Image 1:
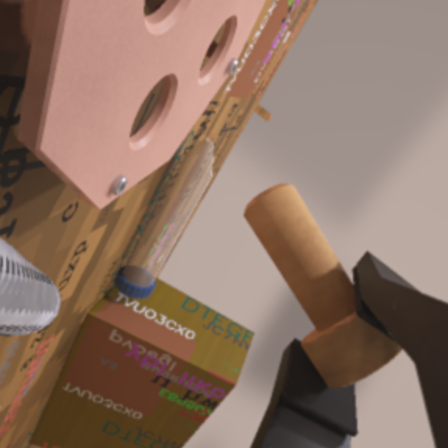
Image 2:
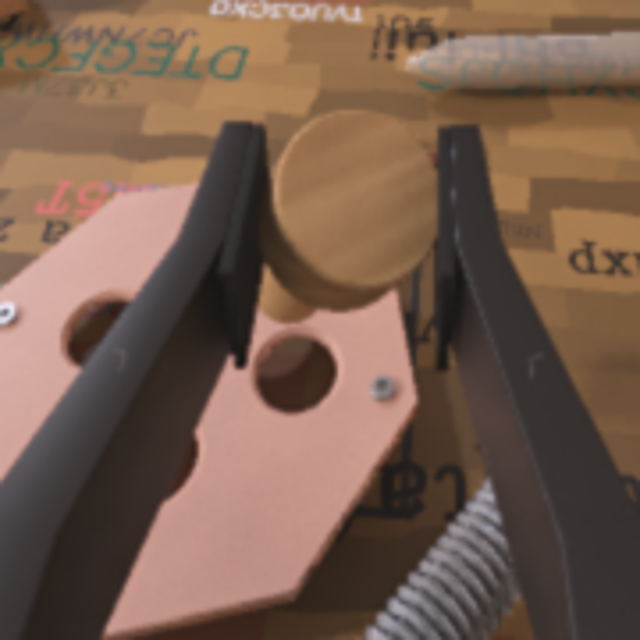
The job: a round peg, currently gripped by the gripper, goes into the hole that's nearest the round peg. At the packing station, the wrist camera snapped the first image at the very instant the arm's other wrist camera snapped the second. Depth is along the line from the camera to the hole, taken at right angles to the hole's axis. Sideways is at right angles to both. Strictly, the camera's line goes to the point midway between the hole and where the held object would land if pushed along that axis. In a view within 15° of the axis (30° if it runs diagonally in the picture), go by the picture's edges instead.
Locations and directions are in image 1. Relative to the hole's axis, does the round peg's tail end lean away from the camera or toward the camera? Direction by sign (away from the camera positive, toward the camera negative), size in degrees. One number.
-16
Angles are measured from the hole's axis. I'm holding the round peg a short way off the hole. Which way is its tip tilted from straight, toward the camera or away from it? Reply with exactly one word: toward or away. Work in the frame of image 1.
away
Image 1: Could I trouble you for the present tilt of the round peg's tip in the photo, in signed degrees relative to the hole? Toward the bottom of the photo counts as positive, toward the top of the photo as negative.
-23°
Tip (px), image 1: (266, 197)
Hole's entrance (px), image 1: (154, 113)
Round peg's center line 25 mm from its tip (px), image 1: (318, 280)
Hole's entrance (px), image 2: (297, 368)
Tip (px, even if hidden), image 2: (289, 282)
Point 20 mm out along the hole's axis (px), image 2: (292, 308)
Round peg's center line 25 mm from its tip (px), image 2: (320, 244)
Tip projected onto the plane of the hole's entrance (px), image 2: (296, 374)
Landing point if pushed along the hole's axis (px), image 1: (152, 113)
